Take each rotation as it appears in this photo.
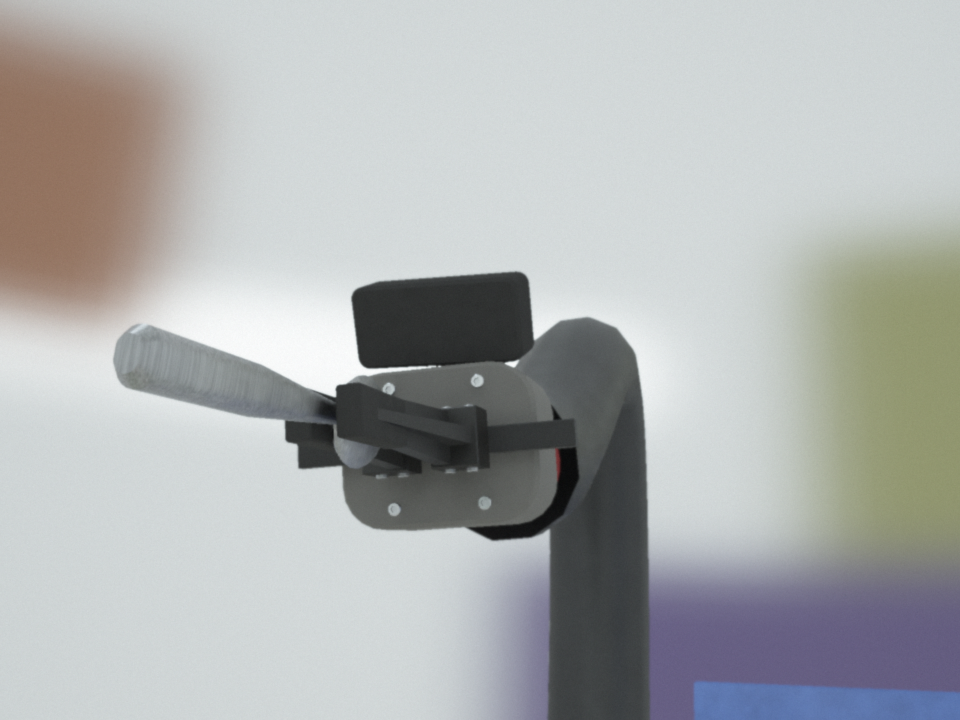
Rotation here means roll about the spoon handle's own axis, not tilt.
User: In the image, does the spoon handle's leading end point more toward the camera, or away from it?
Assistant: toward
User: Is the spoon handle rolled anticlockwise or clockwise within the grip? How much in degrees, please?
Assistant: clockwise, 12°
